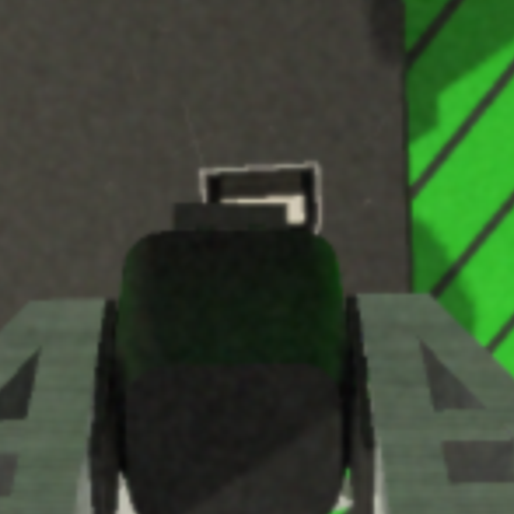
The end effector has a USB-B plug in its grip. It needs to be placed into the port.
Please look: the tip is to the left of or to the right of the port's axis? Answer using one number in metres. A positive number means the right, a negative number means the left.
-0.002

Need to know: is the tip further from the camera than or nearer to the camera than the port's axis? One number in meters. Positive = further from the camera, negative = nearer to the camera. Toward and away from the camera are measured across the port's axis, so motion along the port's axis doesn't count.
-0.004

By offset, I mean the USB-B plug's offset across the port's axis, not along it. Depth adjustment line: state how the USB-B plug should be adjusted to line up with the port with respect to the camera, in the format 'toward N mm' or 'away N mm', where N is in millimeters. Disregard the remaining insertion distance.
away 4 mm

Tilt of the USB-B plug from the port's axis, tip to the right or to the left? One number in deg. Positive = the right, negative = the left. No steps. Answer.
-0.2

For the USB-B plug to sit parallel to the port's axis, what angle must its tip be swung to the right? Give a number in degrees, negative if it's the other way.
0.2

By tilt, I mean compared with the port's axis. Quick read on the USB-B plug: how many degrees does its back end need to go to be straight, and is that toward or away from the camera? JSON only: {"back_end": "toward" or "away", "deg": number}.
{"back_end": "away", "deg": 5.3}

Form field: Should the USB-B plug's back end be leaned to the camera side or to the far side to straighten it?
The back end should be leaned 5.3° to the far side.
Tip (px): (232, 249)
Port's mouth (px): (263, 215)
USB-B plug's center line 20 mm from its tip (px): (233, 363)
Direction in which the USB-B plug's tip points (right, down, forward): [-0.12, -0.41, 0.90]
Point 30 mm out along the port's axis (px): (270, 409)
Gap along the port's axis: 0.015 m
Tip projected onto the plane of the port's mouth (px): (231, 164)
